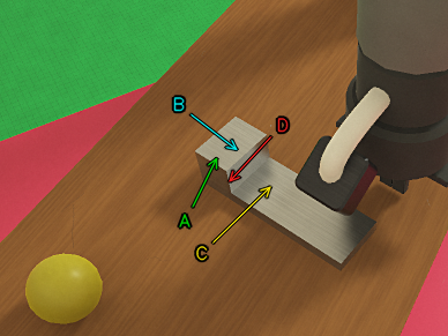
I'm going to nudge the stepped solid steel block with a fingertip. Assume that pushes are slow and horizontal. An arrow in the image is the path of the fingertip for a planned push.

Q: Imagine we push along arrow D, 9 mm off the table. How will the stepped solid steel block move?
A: It slides, and turns counterclockwise by about 25° (seen from above).
